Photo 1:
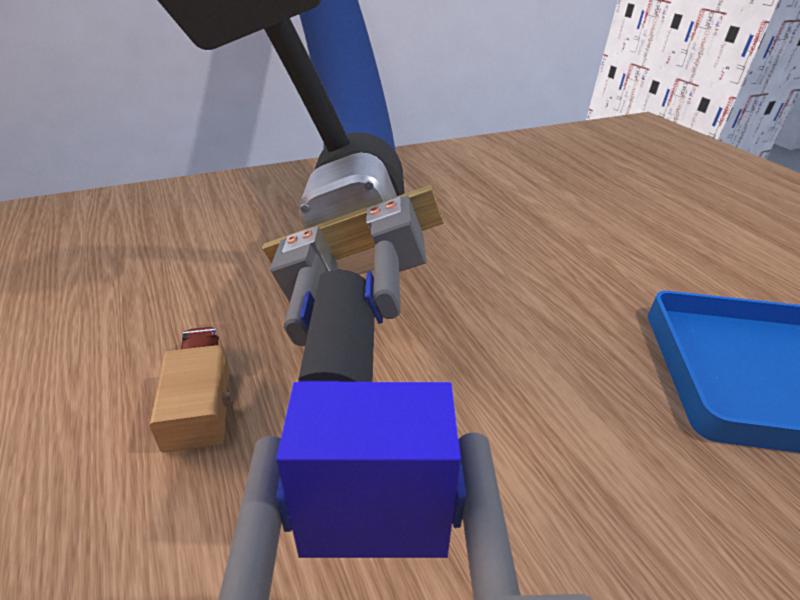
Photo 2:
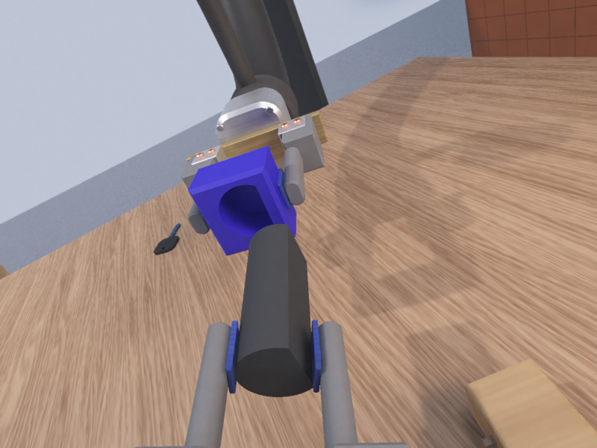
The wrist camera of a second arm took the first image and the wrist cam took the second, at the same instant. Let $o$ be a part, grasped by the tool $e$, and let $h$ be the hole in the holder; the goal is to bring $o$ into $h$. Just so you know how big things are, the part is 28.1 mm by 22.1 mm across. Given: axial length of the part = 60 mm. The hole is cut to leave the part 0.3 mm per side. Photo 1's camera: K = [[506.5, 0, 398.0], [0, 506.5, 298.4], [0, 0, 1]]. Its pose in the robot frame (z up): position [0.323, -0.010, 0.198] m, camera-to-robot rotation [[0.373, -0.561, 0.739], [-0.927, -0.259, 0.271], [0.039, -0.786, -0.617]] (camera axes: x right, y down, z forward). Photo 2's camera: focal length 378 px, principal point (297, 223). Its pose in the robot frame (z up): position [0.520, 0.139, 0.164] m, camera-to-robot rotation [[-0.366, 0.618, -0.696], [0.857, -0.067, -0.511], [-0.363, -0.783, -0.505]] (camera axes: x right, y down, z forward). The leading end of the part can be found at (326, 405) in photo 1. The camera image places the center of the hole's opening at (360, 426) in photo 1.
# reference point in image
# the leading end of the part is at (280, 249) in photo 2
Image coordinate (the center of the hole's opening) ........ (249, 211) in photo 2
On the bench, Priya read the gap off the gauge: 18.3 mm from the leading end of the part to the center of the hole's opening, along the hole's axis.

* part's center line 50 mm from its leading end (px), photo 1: (339, 313)
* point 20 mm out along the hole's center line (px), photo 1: (364, 372)
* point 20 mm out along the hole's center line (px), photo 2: (243, 236)
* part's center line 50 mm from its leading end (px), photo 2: (279, 345)
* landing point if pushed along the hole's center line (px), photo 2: (282, 225)
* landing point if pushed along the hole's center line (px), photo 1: (319, 455)
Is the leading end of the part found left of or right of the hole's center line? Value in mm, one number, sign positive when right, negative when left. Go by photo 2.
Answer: 16.8
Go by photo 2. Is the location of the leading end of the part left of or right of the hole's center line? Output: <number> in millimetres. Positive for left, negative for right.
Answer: -16.8
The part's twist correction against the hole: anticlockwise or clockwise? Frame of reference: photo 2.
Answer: The twist correction is clockwise.
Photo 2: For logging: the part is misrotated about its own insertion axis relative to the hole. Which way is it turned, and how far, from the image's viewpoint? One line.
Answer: counterclockwise 2 degrees
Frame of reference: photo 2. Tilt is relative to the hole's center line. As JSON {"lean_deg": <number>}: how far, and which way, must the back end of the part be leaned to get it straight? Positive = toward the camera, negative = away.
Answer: {"lean_deg": 2}
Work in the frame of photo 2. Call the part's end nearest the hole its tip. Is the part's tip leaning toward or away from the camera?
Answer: It's leaning toward the camera.
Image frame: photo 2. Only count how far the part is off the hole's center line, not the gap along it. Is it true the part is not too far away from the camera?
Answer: No
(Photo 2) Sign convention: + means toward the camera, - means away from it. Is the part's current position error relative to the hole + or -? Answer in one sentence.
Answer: The error is -.
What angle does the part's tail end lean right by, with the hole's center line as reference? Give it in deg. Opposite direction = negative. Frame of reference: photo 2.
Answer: 2
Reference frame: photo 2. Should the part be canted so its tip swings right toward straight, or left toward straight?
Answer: Right
